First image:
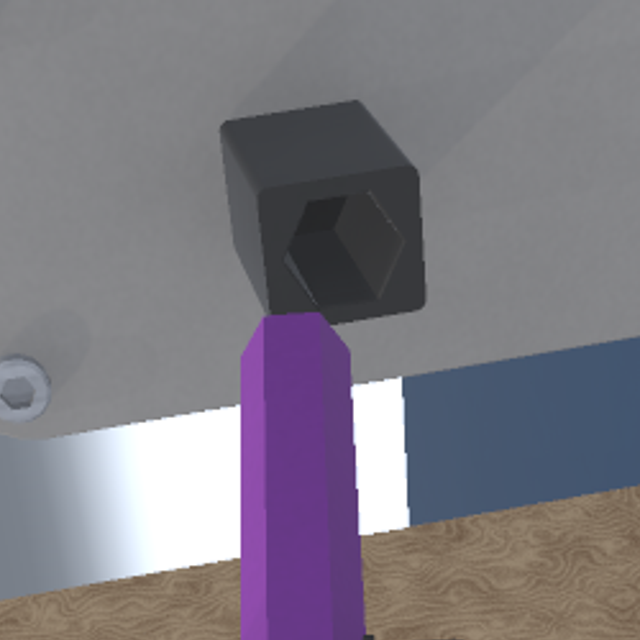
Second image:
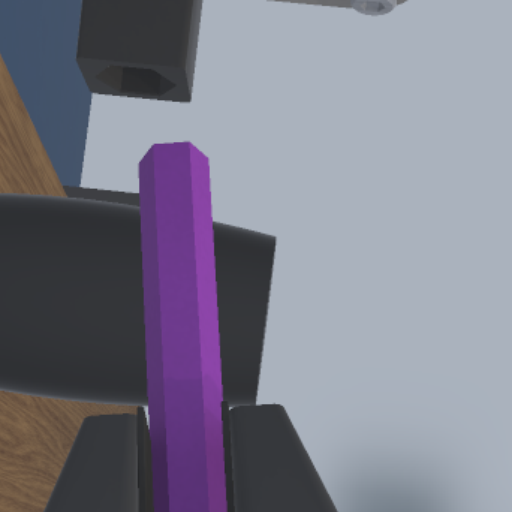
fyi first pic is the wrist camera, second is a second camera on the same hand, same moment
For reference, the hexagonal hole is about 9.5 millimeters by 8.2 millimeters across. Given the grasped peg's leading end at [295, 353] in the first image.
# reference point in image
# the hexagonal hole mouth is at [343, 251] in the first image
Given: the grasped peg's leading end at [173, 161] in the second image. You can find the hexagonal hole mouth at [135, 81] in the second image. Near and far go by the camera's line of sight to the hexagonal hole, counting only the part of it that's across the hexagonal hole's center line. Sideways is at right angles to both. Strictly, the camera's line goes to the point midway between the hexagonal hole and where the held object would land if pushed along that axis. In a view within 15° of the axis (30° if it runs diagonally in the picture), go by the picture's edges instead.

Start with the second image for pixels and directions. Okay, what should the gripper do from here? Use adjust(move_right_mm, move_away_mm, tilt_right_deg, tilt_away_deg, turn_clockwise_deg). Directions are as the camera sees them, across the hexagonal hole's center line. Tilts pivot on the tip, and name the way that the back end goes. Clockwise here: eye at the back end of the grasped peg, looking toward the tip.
adjust(-5.4, 4.4, -8, 18, 0)
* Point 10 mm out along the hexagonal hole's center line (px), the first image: [370, 294]
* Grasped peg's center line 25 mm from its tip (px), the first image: [301, 598]
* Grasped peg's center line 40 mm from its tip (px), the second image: [190, 496]
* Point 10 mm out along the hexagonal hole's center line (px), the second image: [125, 167]
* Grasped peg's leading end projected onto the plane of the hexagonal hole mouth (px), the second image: [183, 74]
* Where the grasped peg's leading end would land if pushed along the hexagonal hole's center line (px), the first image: [273, 309]
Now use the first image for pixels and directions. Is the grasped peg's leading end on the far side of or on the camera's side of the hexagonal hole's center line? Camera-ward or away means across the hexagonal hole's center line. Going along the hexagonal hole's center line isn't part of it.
Far side
